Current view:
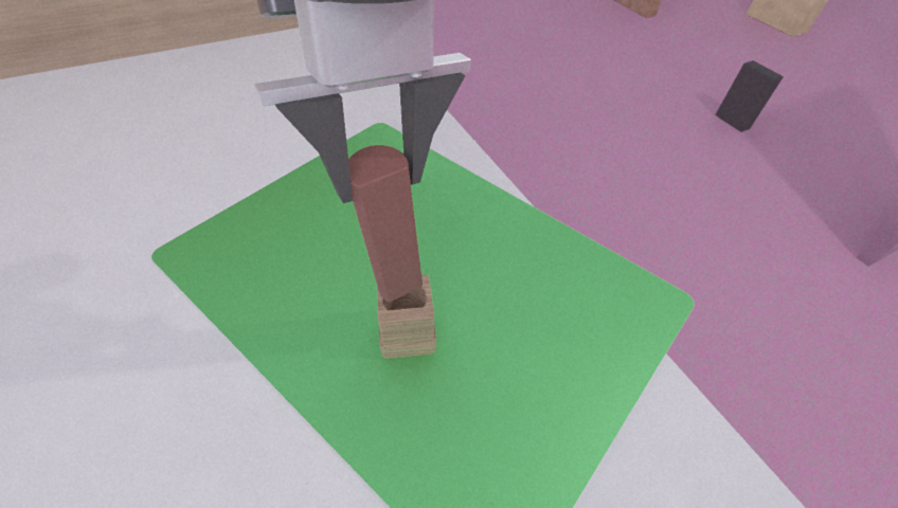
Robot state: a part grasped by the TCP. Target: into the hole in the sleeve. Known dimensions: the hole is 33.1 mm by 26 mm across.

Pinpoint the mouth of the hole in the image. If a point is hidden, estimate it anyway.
(404, 297)
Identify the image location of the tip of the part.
(400, 284)
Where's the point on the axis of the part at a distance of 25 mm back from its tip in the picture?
(396, 266)
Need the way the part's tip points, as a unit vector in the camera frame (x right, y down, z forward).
[0.02, 0.56, 0.83]
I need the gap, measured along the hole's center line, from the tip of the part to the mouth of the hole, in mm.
17.7 mm
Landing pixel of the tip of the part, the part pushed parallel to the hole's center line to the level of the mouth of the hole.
(401, 298)
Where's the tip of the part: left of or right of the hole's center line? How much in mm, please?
Left, 2.5 mm
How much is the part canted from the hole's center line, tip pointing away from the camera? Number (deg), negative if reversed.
5.0
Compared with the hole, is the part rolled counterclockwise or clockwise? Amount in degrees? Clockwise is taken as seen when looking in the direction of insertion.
Counterclockwise, 21.9°
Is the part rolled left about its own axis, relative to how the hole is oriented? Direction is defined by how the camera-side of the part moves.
No
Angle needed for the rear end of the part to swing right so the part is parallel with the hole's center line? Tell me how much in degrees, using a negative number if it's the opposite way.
3.5
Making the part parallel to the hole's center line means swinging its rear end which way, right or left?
Right
